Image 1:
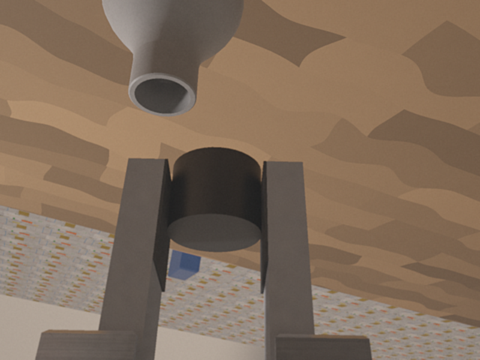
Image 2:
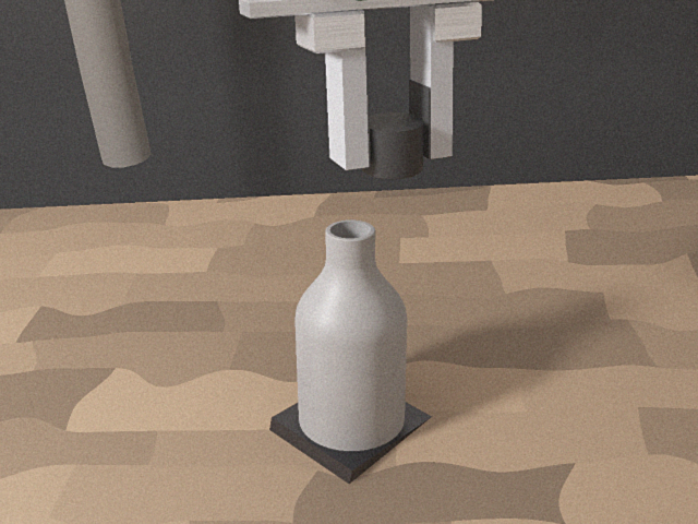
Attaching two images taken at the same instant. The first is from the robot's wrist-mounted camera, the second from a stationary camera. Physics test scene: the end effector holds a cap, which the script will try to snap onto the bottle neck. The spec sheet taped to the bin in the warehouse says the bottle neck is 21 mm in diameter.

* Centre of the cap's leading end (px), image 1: (217, 170)
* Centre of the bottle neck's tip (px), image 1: (162, 96)
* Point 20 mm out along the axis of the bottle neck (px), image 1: (156, 151)
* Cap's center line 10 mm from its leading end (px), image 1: (215, 201)
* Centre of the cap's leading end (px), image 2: (392, 168)
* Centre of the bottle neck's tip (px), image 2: (350, 229)
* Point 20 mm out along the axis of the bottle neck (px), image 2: (350, 185)
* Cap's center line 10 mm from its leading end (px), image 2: (392, 145)
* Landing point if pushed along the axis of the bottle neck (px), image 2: (391, 224)
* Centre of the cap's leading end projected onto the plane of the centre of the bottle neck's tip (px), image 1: (220, 100)
